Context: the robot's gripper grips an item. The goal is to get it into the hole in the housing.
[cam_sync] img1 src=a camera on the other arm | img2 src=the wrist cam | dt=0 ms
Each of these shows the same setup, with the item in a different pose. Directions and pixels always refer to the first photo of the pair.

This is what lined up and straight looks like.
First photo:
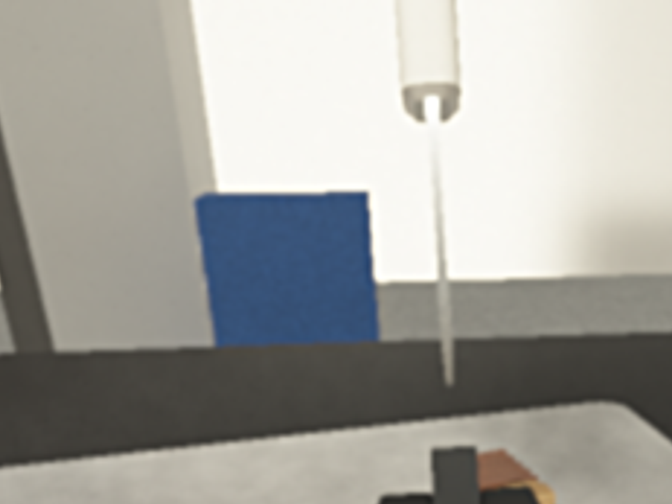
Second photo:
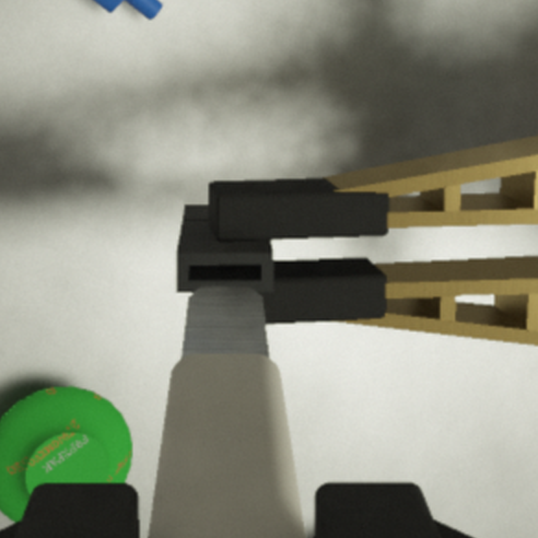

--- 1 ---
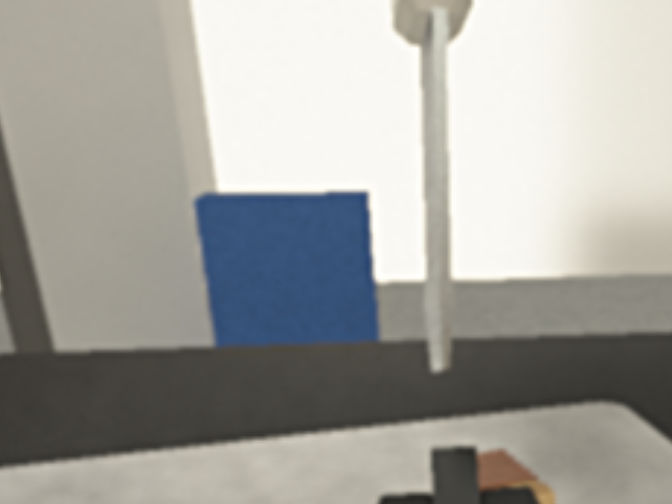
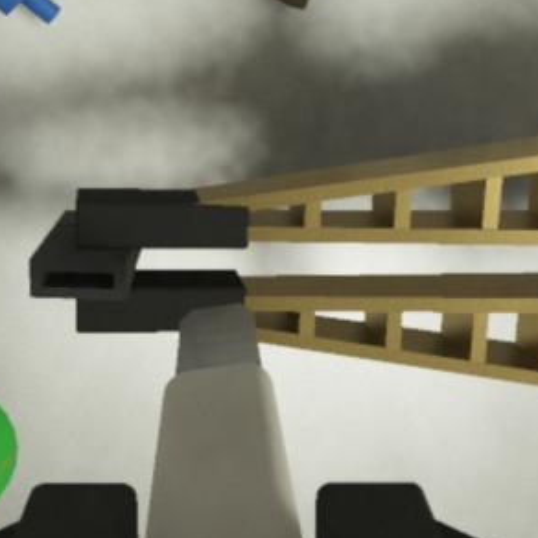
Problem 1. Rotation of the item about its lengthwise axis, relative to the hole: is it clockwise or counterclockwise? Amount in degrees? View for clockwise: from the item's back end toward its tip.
counterclockwise, 10°
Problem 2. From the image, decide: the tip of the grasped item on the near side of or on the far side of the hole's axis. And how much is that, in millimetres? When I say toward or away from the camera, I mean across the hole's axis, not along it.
near side, 27.1 mm
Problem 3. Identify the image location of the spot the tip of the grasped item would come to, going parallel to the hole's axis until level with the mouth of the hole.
(445, 453)
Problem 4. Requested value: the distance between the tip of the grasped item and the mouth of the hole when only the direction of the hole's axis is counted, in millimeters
11.9 mm

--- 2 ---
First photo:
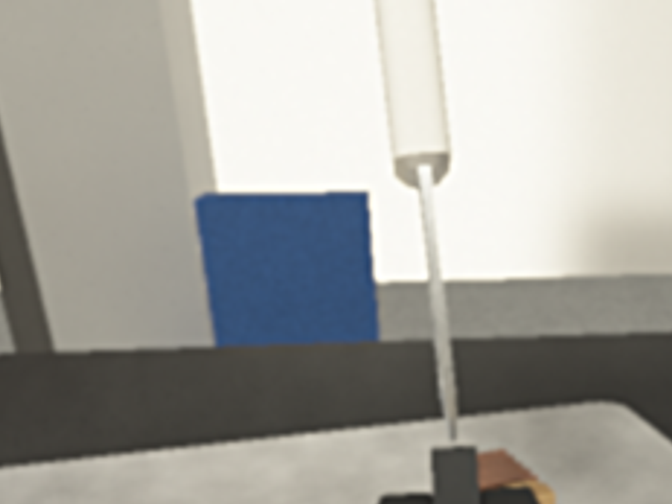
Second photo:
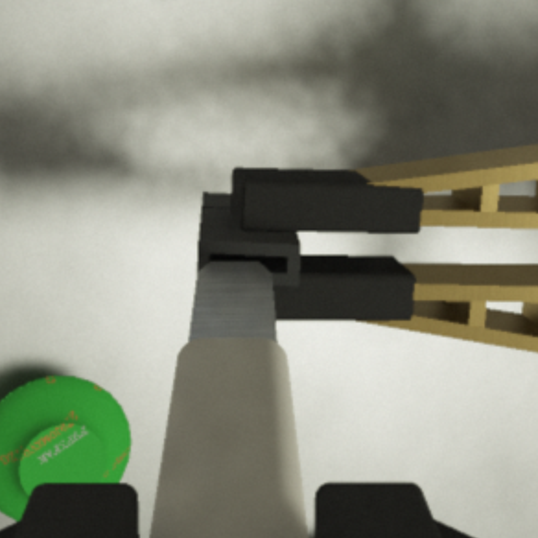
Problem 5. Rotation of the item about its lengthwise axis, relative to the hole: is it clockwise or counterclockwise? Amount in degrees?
counterclockwise, 3°
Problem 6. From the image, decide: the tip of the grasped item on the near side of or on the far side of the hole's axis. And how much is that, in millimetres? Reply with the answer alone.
far side, 2.6 mm
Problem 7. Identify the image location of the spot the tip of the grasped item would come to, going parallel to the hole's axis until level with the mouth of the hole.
(453, 447)
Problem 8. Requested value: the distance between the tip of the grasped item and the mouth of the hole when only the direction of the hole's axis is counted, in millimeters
1.2 mm
